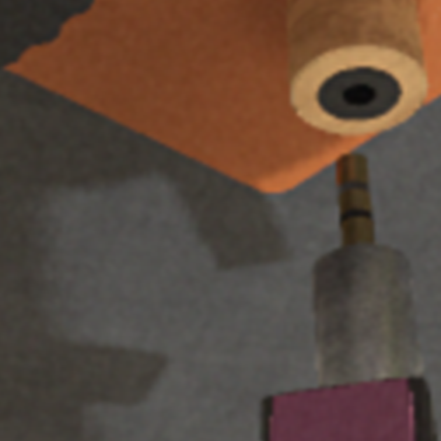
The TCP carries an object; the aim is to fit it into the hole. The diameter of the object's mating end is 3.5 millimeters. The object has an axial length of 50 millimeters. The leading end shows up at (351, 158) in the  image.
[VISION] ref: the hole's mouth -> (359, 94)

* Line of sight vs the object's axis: 53.9°

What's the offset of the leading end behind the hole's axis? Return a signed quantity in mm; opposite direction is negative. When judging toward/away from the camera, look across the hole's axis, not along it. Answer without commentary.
0.2
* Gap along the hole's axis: 8.7 mm
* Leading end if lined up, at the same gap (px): (365, 156)
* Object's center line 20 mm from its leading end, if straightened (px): (365, 322)
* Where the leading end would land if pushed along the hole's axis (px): (345, 96)

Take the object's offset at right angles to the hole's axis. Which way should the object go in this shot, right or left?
It should go right.

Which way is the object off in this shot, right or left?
It's off to the left.
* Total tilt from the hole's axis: 0.0°
